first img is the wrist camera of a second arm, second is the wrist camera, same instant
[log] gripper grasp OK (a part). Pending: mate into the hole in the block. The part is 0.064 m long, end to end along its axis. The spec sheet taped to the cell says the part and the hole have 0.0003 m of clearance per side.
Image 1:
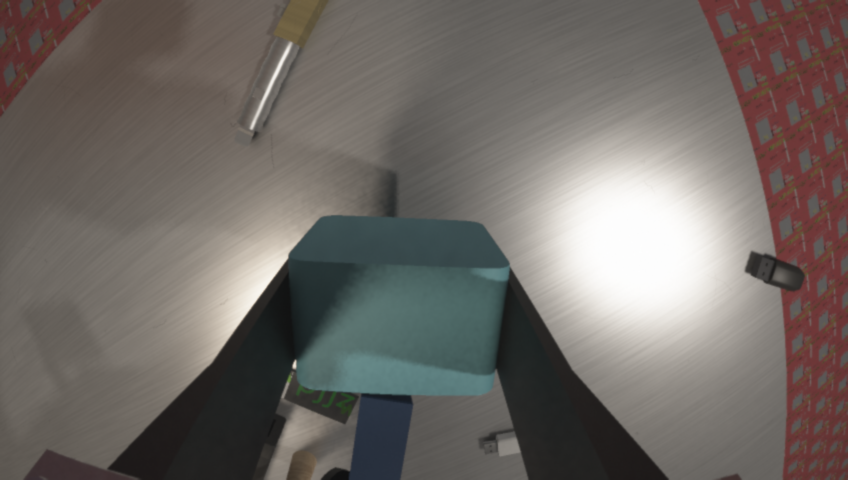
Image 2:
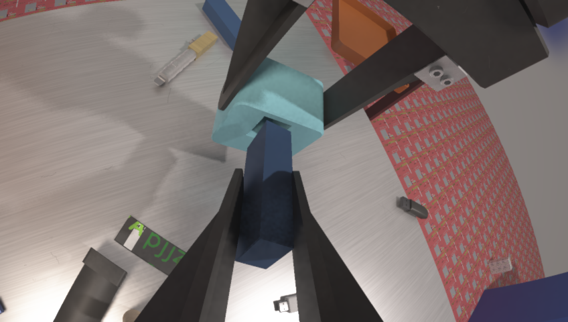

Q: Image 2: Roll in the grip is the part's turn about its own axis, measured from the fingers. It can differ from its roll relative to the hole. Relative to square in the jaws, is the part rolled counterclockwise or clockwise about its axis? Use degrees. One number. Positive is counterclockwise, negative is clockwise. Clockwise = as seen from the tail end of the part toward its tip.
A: -28

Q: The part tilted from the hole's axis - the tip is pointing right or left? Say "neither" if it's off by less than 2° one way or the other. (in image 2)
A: neither

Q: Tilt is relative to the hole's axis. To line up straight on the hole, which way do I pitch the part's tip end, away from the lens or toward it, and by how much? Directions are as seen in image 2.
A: Toward the lens, 22°

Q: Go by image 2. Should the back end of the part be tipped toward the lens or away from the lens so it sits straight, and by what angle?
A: Away from the lens, 22°

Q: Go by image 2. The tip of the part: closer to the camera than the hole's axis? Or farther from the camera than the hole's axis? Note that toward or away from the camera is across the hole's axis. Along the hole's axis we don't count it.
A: closer
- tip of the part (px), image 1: [386, 388]
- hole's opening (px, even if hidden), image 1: [389, 363]
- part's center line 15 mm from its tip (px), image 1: [379, 437]
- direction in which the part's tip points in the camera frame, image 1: [0.16, -0.98, 0.08]
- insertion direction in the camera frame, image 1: [0.06, -0.96, -0.28]
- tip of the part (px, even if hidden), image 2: [268, 139]
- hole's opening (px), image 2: [267, 130]
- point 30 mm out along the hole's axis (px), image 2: [262, 185]
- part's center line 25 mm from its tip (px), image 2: [266, 176]
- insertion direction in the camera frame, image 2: [0.06, -0.91, 0.41]
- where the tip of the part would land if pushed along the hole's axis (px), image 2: [269, 127]
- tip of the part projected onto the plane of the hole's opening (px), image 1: [387, 368]
